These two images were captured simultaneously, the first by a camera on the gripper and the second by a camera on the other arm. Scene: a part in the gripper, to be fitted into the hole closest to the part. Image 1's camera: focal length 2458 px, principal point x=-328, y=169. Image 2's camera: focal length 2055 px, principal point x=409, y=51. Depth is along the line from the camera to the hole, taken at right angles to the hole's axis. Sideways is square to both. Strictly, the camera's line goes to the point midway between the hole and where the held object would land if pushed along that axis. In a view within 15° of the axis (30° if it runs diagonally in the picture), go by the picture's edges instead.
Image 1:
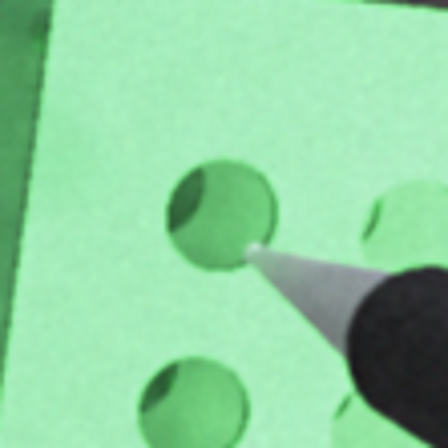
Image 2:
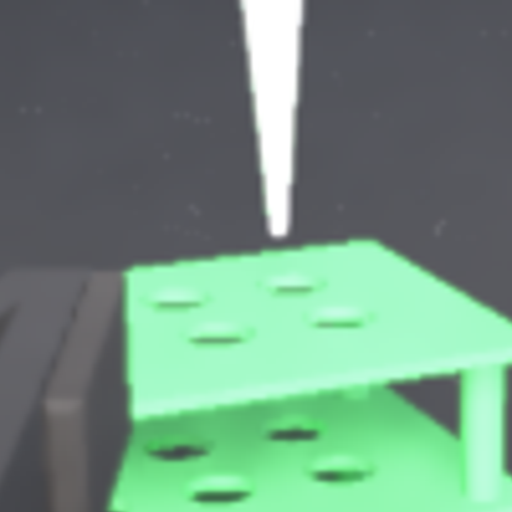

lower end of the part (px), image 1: x=254, y=255
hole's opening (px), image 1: x=221, y=215
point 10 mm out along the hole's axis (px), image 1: x=262, y=233
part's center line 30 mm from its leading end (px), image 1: x=386, y=325
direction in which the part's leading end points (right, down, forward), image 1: [-0.05, -0.12, 0.99]
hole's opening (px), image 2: x=292, y=284
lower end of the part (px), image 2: x=278, y=231
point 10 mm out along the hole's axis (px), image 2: x=291, y=211
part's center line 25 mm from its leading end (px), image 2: x=272, y=43
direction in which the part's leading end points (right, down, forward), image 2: [0.02, 0.99, 0.14]
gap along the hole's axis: 7.6 mm
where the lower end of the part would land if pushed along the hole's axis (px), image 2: x=279, y=287
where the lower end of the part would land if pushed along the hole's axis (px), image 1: x=224, y=241
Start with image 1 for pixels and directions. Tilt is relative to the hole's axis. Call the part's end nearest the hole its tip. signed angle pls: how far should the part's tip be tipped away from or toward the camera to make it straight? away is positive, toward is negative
-2°
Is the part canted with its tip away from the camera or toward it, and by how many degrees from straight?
Tip away from the camera, 2°
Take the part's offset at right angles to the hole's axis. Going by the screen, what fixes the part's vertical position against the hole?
Bring it higher
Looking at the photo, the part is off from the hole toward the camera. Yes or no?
No
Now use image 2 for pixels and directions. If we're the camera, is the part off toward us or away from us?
toward us
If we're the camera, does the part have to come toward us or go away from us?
away from us
